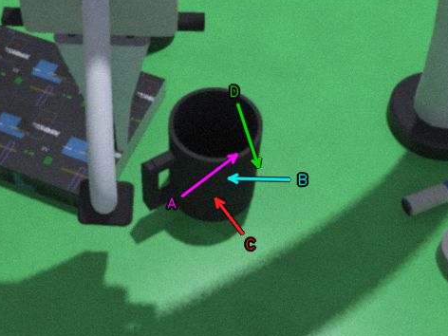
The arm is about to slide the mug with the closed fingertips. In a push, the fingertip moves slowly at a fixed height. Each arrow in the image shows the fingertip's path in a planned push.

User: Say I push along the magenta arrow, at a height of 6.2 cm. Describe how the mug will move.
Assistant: It slides, and turns counterclockwise by about 50° (seen from above).
